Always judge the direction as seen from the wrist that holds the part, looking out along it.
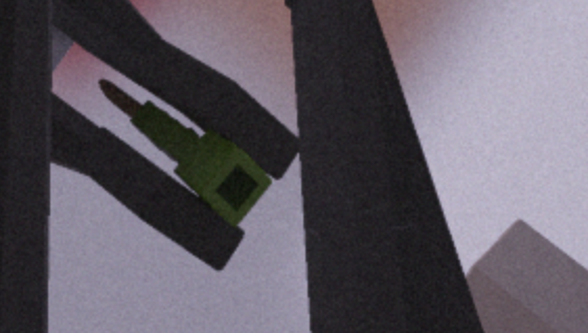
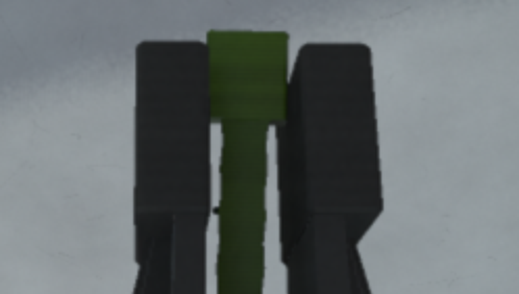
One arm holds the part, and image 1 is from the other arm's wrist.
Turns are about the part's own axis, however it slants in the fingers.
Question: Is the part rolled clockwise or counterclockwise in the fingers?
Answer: Counterclockwise

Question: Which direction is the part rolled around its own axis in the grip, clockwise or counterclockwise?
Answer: Counterclockwise
